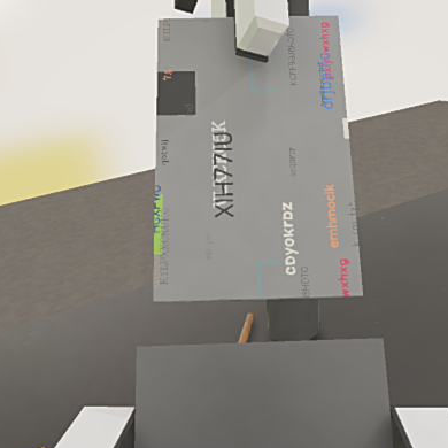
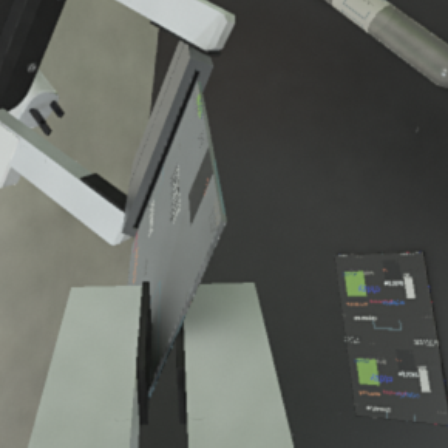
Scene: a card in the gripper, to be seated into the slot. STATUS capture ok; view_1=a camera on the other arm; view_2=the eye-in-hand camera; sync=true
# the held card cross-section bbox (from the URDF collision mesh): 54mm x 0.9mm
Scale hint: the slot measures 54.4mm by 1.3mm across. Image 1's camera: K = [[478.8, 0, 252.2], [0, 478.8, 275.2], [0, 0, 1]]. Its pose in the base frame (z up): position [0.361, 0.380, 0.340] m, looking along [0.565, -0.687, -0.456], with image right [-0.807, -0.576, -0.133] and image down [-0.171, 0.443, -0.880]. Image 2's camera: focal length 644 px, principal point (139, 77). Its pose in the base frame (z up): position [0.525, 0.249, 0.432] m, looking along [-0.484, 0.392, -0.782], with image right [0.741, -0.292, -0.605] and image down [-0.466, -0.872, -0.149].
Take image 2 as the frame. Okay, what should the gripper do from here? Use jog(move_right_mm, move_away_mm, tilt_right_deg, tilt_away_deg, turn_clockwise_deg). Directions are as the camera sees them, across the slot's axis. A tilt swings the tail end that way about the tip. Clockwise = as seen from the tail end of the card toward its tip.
jog(0.1, 0.0, 0, 0, 0)

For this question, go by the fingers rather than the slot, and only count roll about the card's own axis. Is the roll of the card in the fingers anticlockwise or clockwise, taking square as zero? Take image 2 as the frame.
Clockwise
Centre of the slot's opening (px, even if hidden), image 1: (260, 343)
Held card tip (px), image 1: (258, 299)
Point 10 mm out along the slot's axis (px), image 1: (258, 304)
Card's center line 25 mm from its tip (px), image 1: (255, 208)
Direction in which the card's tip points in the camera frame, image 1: [0.03, 0.97, -0.24]
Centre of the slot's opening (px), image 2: (165, 152)
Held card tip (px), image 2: (165, 166)
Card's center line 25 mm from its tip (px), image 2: (164, 203)
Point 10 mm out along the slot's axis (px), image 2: (165, 164)
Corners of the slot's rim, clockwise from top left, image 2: (194, 74), (198, 75), (138, 226), (134, 225)
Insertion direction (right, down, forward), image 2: [0.05, -0.23, 0.97]
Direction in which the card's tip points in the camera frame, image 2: [0.05, -0.24, 0.97]
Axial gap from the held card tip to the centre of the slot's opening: 11.4 mm
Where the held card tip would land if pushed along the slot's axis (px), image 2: (165, 152)
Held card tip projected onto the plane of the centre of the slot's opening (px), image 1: (260, 343)

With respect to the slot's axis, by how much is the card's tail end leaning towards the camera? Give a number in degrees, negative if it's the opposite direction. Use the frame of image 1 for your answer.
-0.1
